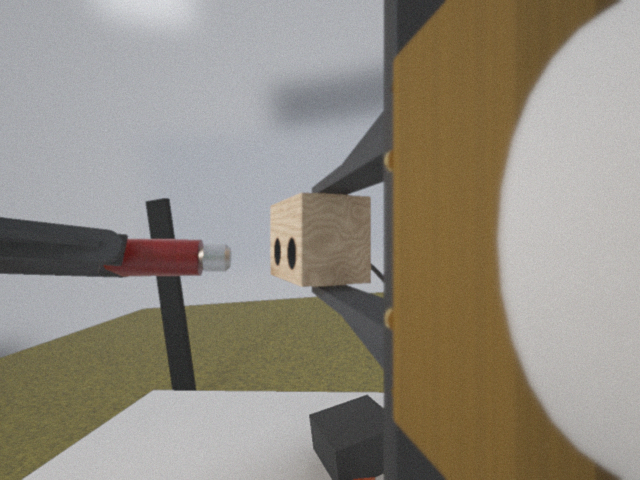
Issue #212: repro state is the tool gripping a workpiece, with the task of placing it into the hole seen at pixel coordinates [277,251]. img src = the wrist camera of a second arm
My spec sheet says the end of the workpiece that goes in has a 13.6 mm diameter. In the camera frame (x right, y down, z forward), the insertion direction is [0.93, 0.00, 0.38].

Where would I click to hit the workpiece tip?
(230, 257)

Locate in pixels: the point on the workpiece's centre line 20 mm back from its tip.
(188, 257)

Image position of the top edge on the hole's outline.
(277, 237)

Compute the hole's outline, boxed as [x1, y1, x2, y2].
[273, 237, 281, 266]

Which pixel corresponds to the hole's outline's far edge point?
(273, 252)

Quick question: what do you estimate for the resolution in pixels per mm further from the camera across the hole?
0.5

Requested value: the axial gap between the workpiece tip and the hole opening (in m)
0.0218 m

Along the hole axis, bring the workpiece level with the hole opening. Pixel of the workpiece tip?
(273, 256)

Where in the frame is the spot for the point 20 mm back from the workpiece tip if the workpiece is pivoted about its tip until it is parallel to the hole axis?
(187, 258)

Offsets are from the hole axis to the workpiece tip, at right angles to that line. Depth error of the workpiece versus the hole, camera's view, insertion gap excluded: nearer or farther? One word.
farther

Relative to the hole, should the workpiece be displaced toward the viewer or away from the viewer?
Toward the viewer

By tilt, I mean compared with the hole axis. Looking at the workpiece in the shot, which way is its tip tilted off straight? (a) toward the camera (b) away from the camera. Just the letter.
a

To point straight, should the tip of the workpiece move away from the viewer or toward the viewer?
away

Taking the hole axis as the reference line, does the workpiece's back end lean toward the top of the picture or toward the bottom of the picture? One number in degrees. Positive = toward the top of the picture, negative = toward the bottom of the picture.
1

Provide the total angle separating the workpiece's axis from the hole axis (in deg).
13°
